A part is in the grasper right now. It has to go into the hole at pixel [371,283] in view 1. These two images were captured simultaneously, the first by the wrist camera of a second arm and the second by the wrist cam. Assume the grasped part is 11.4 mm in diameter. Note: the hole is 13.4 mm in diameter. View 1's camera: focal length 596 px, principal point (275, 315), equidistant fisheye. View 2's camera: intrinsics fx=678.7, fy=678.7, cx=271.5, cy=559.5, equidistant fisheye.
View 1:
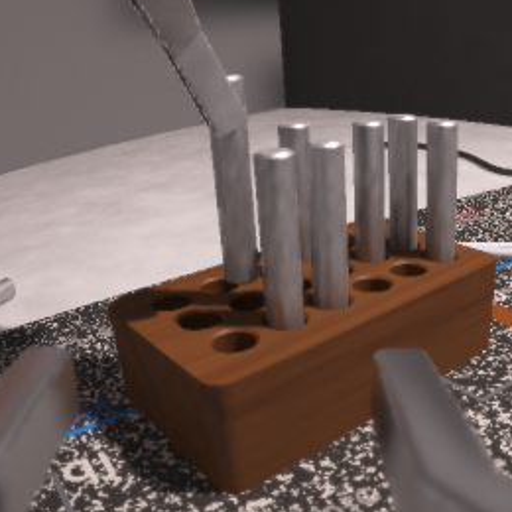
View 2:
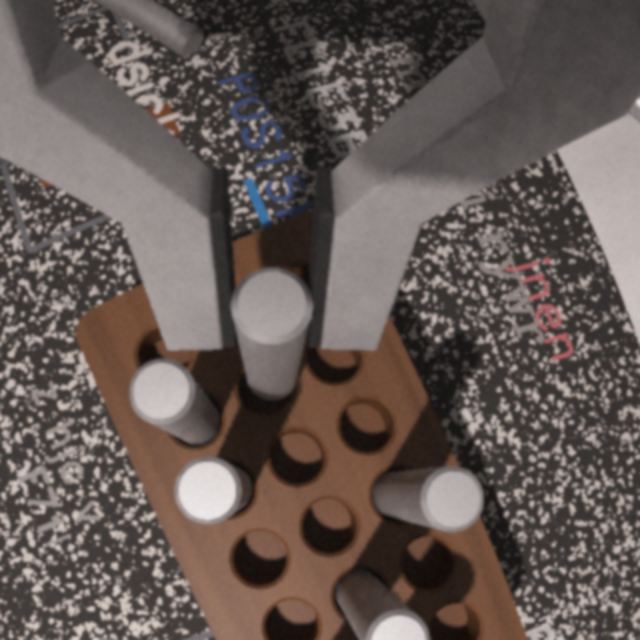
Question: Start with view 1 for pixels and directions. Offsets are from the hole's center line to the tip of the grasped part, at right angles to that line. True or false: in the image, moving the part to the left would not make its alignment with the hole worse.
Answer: False
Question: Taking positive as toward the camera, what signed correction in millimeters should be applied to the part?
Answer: -7.9 mm
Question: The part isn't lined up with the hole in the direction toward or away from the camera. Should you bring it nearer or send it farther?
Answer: Farther
